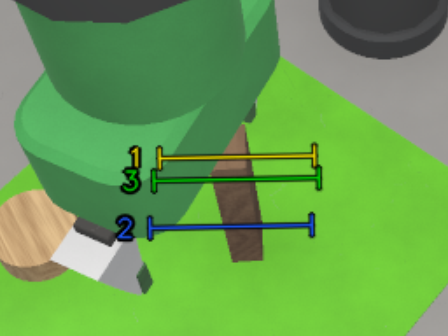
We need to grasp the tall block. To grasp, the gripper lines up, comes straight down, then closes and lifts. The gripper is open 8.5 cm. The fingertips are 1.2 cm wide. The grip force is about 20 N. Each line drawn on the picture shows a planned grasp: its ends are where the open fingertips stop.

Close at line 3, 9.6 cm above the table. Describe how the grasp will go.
It's held firmly, and lifts cleanly.
